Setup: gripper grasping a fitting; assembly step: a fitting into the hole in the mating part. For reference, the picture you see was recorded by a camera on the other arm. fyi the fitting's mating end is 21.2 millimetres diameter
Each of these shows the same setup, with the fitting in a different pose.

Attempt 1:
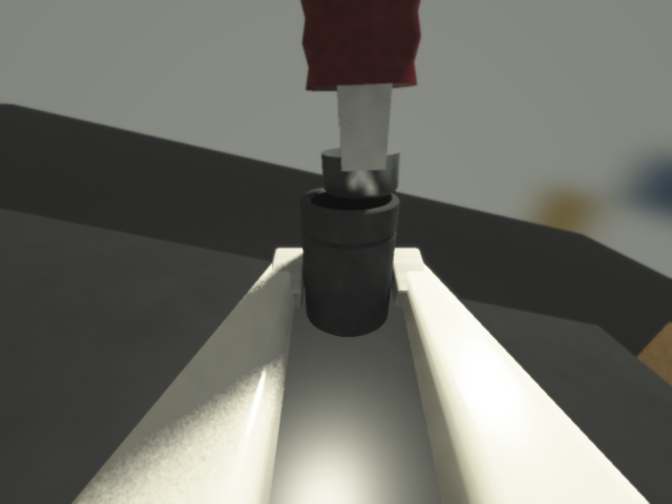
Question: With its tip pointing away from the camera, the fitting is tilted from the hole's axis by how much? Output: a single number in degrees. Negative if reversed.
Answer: 0.4
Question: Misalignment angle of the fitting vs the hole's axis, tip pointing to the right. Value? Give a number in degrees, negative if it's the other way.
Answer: 2.1
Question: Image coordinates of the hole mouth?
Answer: (349, 197)

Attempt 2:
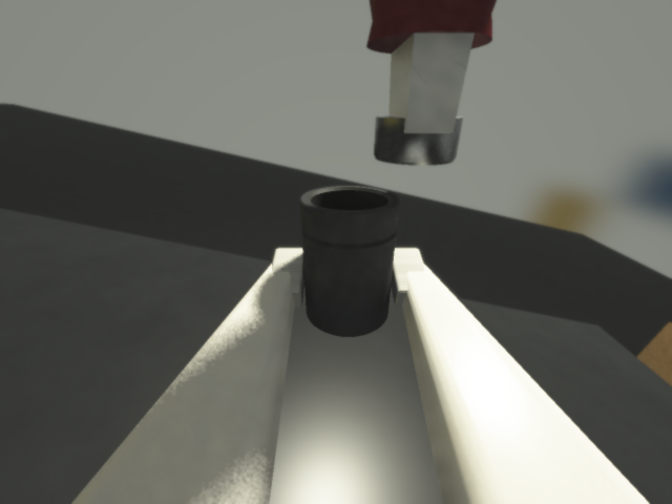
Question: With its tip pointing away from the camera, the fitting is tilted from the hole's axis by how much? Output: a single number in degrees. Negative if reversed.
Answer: 0.0
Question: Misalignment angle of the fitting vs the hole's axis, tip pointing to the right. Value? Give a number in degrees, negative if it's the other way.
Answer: 0.0
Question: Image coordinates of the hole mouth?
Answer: (349, 197)

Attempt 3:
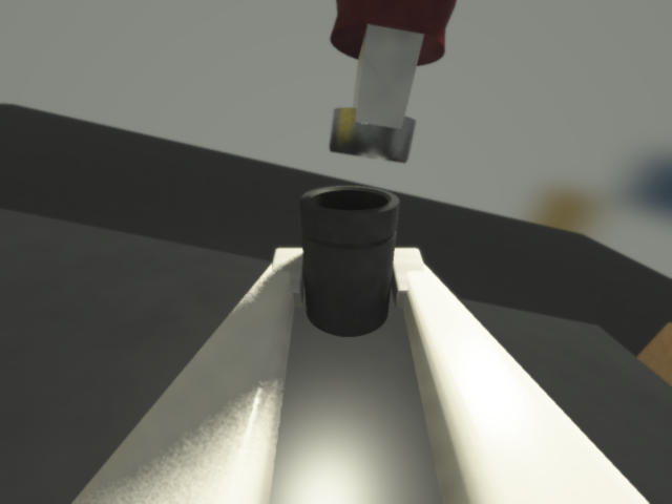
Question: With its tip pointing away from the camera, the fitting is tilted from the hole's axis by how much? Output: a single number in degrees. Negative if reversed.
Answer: -7.9
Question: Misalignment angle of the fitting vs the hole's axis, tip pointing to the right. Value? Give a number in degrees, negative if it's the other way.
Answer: -7.6
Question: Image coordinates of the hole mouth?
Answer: (349, 197)

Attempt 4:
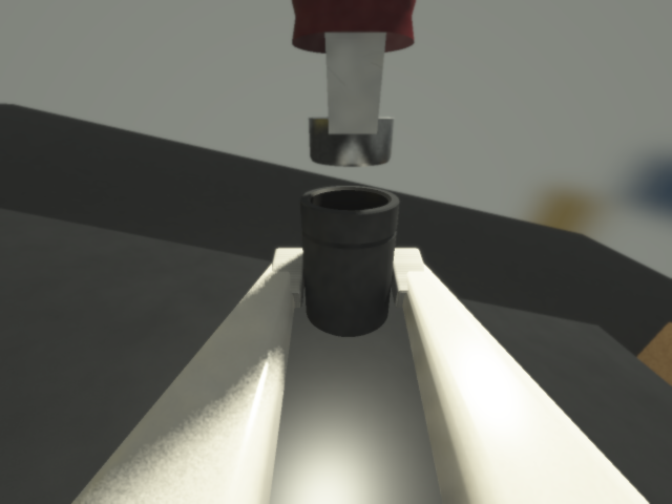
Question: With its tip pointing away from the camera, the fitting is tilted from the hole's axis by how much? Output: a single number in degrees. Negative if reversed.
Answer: 0.0
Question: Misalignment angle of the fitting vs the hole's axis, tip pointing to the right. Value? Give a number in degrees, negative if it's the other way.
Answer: 0.0
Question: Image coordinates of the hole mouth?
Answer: (349, 197)
